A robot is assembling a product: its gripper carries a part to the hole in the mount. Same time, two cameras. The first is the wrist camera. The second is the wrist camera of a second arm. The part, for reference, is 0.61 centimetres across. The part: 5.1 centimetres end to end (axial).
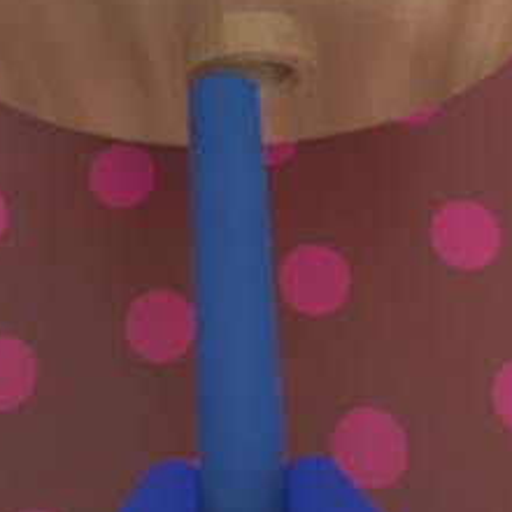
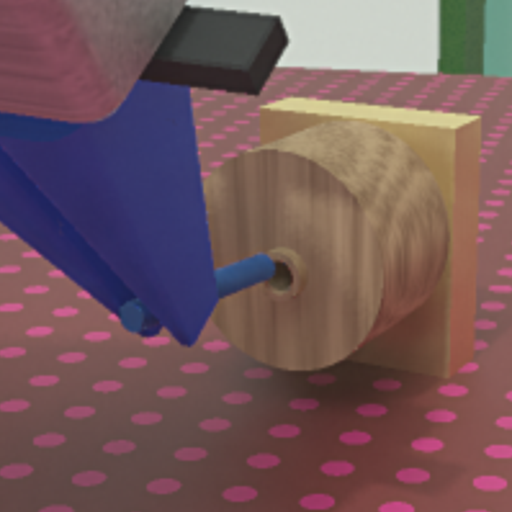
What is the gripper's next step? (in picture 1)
Tilt the part's tail end 4° to the far side, pivoting on its leading end. Shift the part 2.5 mm right and 2.4 mm to the far side. Then guide it straight in.
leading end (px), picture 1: (222, 87)
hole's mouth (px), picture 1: (252, 80)
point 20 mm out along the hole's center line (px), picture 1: (266, 319)
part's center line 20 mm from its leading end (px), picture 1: (234, 328)
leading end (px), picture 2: (263, 266)
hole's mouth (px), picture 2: (277, 276)
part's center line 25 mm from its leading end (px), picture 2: (203, 290)
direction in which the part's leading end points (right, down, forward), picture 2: [0.42, -0.31, 0.85]
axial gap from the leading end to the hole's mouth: 1.6 mm
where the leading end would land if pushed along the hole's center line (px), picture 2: (267, 264)
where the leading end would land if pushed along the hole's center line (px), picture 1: (222, 70)
